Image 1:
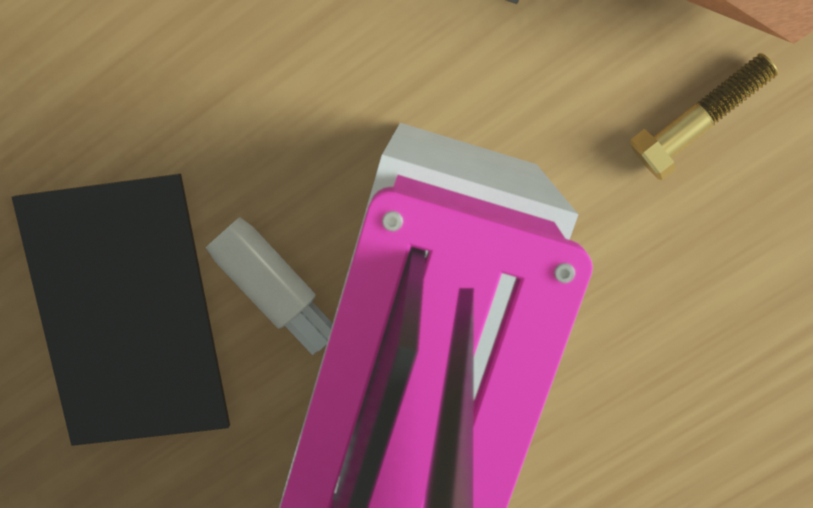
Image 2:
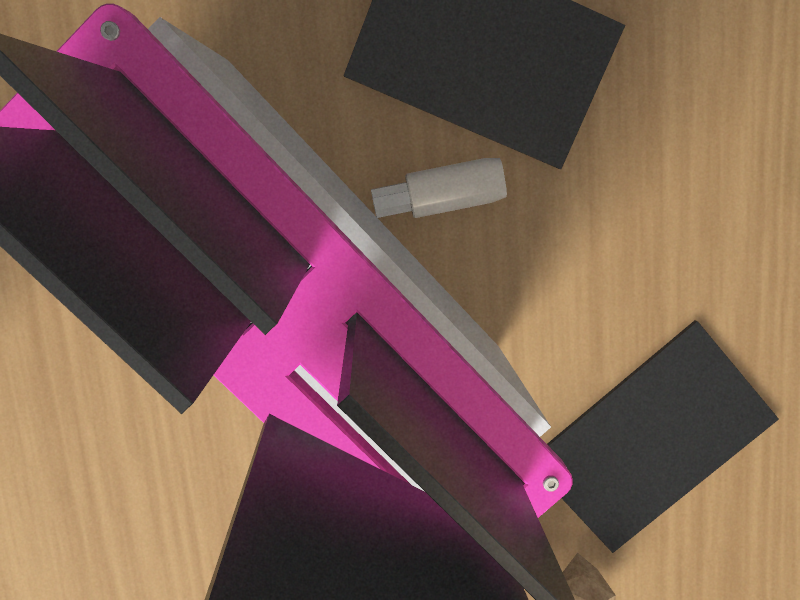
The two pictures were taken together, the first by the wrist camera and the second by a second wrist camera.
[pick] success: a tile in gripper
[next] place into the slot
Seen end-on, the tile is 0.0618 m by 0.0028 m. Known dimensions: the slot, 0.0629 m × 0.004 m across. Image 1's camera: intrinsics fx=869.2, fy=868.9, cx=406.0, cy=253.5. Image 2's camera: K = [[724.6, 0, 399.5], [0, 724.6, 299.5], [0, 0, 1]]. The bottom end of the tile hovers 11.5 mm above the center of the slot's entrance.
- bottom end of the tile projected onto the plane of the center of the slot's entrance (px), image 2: [381, 456]
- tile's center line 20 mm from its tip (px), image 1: [462, 487]
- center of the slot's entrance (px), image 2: [381, 456]
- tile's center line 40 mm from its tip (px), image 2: [394, 562]
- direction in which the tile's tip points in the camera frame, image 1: [0.10, -0.22, 0.97]
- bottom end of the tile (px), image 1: [466, 439]
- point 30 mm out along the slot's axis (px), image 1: [469, 484]
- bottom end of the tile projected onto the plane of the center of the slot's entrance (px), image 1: [464, 415]
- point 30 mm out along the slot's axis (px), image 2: [383, 514]
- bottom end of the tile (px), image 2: [382, 476]
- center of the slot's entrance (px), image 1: [464, 415]
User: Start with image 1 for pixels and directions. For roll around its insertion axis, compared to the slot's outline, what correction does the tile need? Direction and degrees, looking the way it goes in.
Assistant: Clockwise 17°
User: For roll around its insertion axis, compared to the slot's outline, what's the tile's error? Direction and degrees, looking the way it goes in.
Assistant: Counterclockwise 17°
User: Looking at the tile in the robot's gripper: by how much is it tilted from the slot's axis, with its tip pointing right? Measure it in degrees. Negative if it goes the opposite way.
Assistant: 3
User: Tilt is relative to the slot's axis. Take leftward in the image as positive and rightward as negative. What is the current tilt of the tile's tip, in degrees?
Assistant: -3°
